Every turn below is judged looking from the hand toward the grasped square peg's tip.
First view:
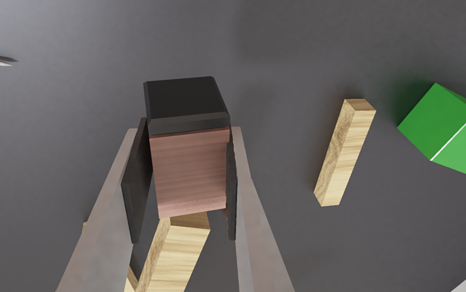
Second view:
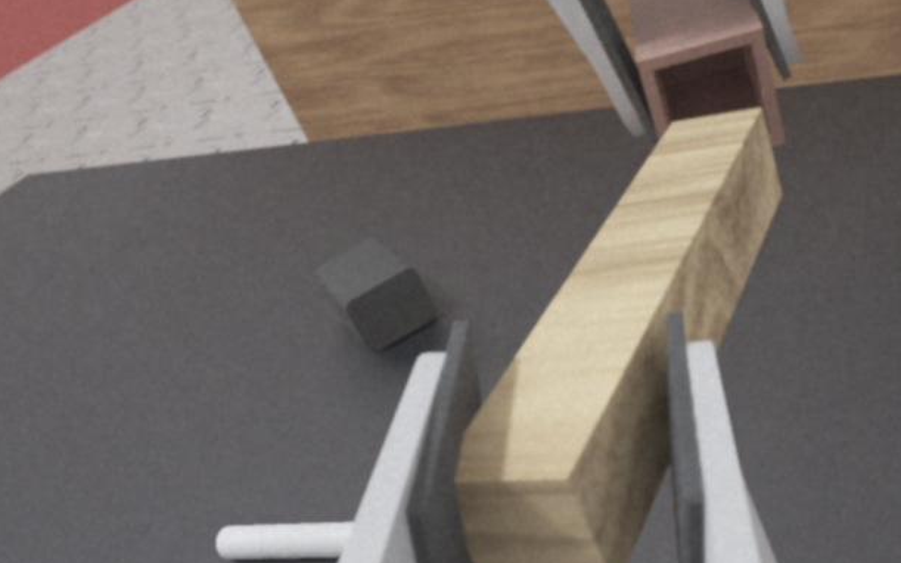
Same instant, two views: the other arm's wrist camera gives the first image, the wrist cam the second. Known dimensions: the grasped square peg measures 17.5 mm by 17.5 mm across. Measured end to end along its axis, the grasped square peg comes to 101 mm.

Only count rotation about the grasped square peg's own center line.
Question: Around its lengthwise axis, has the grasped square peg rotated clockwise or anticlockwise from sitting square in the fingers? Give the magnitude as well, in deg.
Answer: 16° anticlockwise
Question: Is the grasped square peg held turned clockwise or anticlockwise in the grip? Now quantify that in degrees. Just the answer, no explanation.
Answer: 16° anticlockwise
